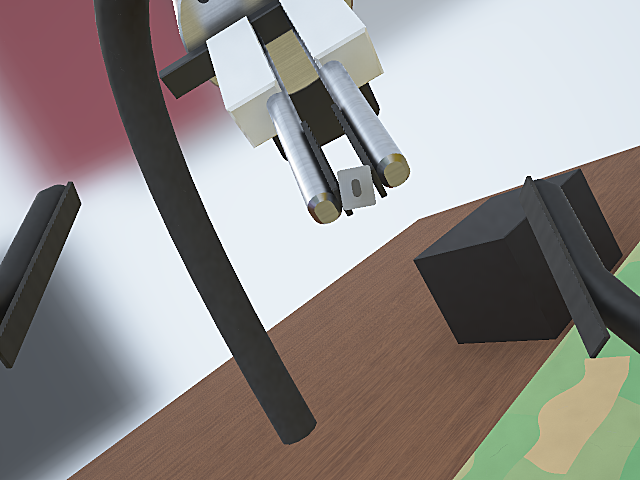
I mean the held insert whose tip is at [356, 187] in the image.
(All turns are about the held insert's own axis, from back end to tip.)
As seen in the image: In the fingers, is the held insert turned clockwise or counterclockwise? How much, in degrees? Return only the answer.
clockwise, 18°
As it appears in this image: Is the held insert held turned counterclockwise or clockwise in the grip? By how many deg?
clockwise, 18°
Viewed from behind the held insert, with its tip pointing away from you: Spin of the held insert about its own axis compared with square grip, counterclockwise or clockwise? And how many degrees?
counterclockwise, 18°
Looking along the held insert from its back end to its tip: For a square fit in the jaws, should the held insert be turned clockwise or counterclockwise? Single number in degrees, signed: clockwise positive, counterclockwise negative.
18
